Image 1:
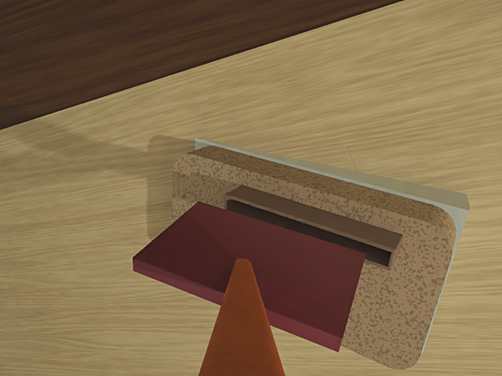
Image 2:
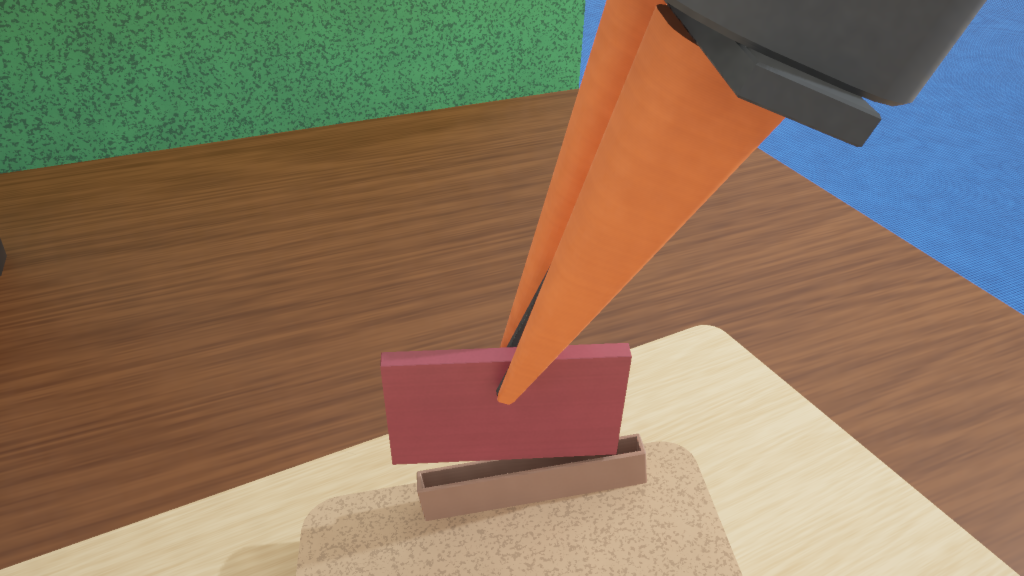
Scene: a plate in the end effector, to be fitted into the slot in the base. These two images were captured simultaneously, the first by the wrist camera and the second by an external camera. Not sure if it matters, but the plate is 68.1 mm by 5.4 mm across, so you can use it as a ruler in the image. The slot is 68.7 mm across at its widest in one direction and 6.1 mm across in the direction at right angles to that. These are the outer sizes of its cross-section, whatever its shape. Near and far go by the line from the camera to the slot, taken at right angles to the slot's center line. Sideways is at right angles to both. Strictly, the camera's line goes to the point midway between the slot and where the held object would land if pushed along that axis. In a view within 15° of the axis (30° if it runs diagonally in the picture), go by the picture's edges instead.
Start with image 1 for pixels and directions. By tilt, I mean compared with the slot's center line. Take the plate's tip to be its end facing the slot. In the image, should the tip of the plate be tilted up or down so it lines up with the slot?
down
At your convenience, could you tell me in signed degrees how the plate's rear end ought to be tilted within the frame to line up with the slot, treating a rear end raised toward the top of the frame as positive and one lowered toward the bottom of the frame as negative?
+9°
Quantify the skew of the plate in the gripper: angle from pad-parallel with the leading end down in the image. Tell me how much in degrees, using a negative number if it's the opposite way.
-5
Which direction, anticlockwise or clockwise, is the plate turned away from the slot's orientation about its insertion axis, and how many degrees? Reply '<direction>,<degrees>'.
clockwise,3
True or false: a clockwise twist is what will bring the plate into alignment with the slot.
False
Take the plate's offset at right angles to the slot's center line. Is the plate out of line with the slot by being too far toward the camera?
No
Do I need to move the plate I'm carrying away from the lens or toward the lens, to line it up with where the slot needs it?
I need to move it toward the lens.
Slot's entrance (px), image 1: [300, 229]
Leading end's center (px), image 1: [275, 231]
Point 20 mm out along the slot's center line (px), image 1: [277, 250]
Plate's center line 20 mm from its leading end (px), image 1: [256, 259]
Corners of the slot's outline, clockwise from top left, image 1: [227, 197], [391, 252], [387, 267], [226, 210]
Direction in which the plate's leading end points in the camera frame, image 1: [0.39, -0.38, 0.84]
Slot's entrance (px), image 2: [530, 461]
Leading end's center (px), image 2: [504, 452]
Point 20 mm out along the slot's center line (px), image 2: [522, 416]
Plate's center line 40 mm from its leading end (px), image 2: [506, 360]
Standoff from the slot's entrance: 7 mm
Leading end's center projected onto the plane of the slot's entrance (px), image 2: [507, 467]
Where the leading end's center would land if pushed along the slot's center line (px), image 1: [283, 225]
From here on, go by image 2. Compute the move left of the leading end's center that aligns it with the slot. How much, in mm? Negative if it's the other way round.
-7
